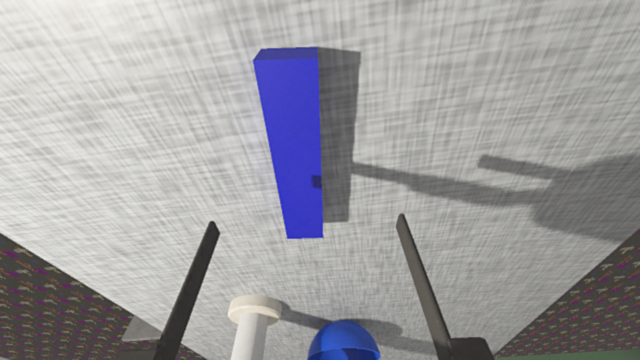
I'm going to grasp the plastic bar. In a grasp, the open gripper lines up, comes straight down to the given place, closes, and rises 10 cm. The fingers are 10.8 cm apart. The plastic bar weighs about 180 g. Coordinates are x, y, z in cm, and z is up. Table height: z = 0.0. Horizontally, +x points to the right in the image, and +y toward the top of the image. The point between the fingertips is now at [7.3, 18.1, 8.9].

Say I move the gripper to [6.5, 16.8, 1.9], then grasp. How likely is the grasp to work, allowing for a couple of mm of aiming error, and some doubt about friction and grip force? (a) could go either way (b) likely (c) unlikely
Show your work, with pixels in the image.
Open fingertips: [237, 171] and [362, 166]
Their height above the table: 1.9 cm
Way in: clear.
The fingers overlap it by 1.1 cm from their tips.
Width at the pads: 3.7 cm
Once gripped, the pads press on it head-on.
Weight: about 180 g
Center of mass: [298, 163], 0.3 cm horizontally from the middle of where it's gripped
The pads can hold that.
Answer: b
